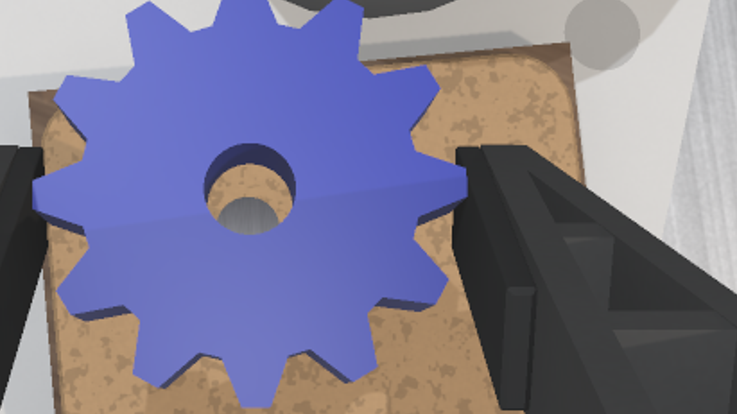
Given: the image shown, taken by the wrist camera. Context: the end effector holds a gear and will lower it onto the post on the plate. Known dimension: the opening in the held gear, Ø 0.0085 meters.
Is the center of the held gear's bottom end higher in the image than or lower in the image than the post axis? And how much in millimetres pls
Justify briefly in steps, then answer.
Bottom at (249, 206), post at (247, 228)
Gap along the axis ≈ 31.2 mm
Pushed straight on, it lands at (247, 226)
Its miss has a component of 1.8 px toward the top of the picture
Scale that way ≈ 8.41 px/mm
Offset = 1.8 / 8.41 = 0.2 mm
So: higher, 0.2 mm
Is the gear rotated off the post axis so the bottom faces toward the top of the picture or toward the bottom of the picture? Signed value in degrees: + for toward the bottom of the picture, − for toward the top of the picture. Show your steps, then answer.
Bottom at (249, 206)
10 mm back along its center line: (249, 193)
If it were straight, that would be at (250, 197)
The difference has a component of 3.9 px toward the top of the picture
At about 10.64 px/mm, that's 3.9 / 10.64 = 0.4 mm
Its rear end leans asin(0.4 / 10) = 2° that way, so its bottom points toward the bottom of the picture
So: 2
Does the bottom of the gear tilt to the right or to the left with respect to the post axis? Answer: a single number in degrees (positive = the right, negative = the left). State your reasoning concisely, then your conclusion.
Bottom at (249, 206)
10 mm back along its center line: (249, 193)
If it were straight, that would be at (250, 197)
The difference has a component of 0.8 px to the left
At about 10.68 px/mm, that's 0.8 / 10.68 = 0.1 mm
Its rear end leans asin(0.1 / 10) = 1° that way, so its bottom points to the right
So: 1
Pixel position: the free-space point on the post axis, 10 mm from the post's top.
(248, 222)
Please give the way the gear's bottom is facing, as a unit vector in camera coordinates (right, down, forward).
[0.00, 0.12, 0.99]
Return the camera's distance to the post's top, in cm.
19.5 cm
